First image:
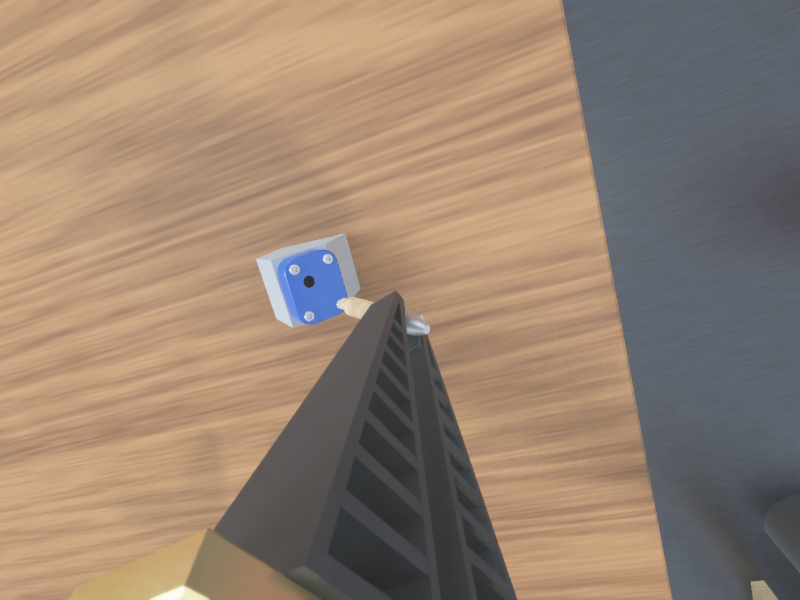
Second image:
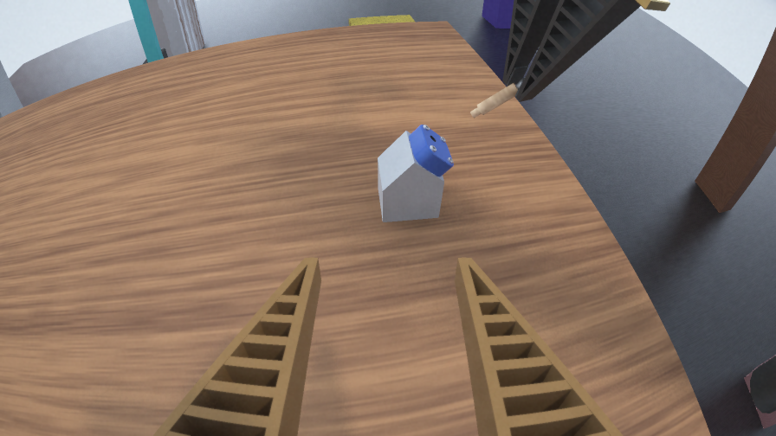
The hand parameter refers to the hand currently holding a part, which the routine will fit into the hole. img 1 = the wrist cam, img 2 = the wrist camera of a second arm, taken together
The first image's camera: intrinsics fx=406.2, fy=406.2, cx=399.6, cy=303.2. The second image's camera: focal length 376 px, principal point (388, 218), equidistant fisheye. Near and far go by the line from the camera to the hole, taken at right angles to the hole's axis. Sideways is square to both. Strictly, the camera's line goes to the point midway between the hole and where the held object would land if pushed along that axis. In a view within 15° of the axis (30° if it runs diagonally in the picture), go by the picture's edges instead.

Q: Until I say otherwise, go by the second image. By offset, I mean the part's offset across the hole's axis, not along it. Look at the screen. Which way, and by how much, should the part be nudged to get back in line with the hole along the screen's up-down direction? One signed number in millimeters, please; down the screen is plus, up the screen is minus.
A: -6 mm

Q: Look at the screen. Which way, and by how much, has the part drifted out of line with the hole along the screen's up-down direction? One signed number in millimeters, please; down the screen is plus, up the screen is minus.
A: +6 mm

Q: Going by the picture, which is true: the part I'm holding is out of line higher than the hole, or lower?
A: lower

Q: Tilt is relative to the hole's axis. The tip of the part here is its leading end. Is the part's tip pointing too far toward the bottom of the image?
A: No

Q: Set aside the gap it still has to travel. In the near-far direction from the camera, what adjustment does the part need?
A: Move it farther from the camera.
